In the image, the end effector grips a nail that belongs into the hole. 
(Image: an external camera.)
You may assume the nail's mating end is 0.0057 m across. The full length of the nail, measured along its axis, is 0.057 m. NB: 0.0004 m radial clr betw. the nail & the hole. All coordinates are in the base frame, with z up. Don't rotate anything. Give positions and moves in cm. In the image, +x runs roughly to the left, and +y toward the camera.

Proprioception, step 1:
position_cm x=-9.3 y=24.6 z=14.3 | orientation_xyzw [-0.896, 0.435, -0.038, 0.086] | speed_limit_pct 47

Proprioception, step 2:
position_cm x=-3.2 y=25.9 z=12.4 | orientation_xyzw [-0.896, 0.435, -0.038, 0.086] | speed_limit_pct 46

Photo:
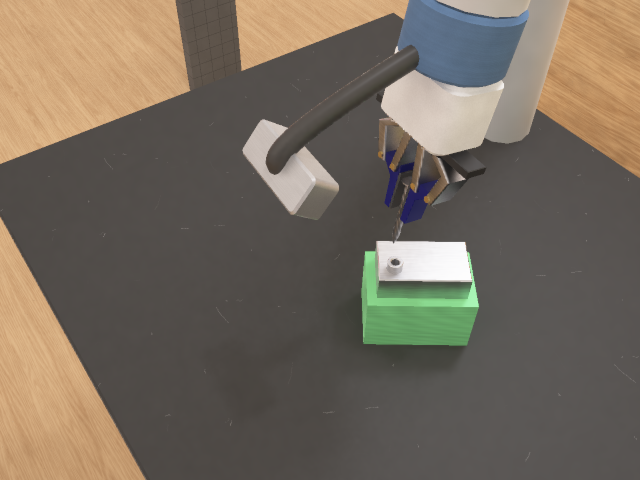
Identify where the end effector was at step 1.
x=-9.3 y=24.6 z=14.3
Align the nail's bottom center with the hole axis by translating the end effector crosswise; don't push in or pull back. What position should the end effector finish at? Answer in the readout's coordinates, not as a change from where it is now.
x=-3.5 y=26.7 z=12.4
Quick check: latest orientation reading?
[-0.896, 0.435, -0.038, 0.086]
